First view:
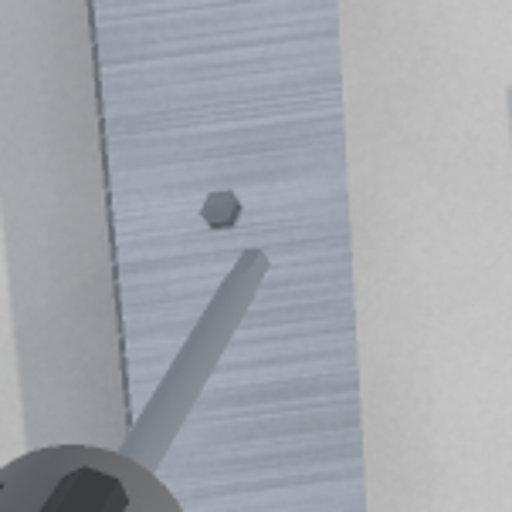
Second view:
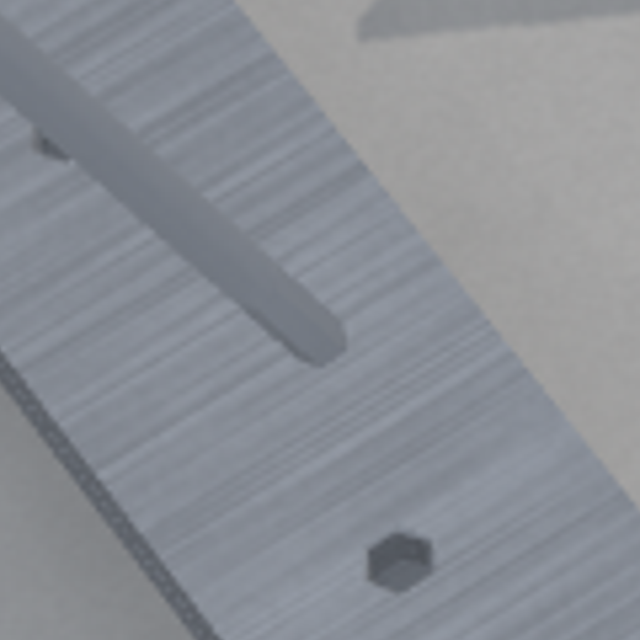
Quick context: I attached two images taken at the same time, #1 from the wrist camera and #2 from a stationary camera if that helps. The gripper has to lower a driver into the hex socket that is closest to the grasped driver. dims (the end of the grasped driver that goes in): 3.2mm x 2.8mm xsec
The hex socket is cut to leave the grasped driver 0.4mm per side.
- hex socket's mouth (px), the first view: [221, 210]
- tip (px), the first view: [253, 263]
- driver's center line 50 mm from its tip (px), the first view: [166, 410]
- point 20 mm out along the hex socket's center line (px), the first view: [251, 252]
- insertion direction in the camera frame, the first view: [-0.05, -0.43, 0.90]
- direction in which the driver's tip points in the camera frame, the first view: [0.23, -0.44, 0.87]
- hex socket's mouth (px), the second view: [398, 560]
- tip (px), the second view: [323, 343]
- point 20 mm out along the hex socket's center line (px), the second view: [345, 382]
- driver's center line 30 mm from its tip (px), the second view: [98, 142]
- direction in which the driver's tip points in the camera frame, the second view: [0.23, 0.37, 0.90]
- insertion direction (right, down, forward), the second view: [0.00, 0.53, 0.85]
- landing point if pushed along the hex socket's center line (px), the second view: [389, 564]
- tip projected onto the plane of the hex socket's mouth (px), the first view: [215, 211]
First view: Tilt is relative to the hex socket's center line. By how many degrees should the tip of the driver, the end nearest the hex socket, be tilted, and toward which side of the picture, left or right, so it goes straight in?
17° to the left
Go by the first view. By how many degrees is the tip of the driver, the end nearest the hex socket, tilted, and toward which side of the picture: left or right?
17° to the right
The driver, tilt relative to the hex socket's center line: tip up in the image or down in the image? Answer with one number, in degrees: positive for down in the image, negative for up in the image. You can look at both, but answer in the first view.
-1
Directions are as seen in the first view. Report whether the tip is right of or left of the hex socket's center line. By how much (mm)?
left, 1 mm
